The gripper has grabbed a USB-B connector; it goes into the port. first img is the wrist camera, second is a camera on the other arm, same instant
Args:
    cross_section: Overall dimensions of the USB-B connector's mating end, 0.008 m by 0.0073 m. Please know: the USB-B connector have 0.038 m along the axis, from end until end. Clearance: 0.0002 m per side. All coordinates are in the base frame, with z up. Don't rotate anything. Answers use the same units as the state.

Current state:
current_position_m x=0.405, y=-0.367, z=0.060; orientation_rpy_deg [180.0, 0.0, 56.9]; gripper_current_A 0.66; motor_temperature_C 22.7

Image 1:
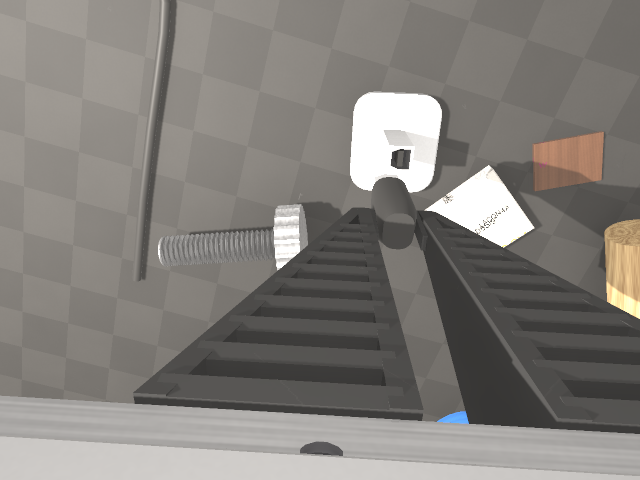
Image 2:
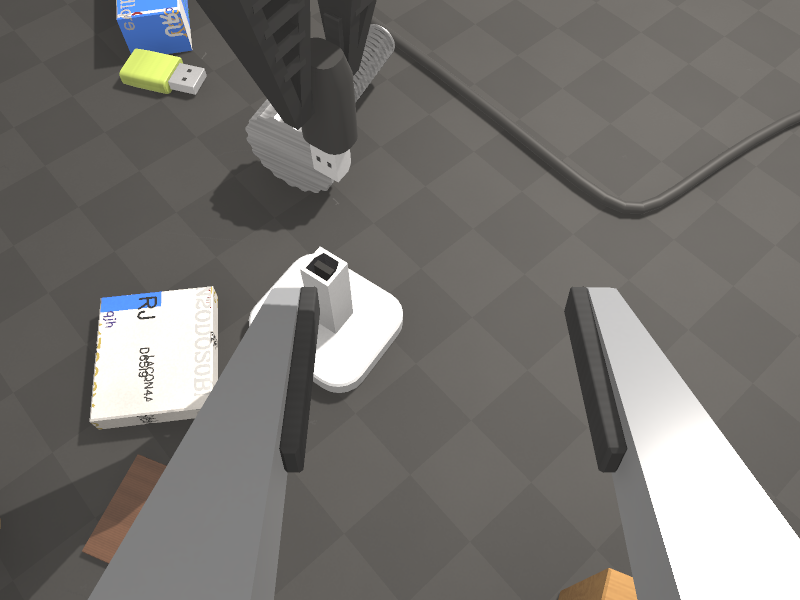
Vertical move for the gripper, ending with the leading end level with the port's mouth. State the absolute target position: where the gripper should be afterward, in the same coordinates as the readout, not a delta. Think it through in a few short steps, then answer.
Now at x=0.405, y=-0.367, z=0.060
Move by x=0.000, y=0.000, z=-0.038
x: 0.405 + 0.000 = 0.405
y: -0.367 + 0.000 = -0.367
z: 0.060 - 0.038 = 0.022
Answer: x=0.405, y=-0.367, z=0.022

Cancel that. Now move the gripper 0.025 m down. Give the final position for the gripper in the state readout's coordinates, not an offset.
x=0.405, y=-0.367, z=0.035
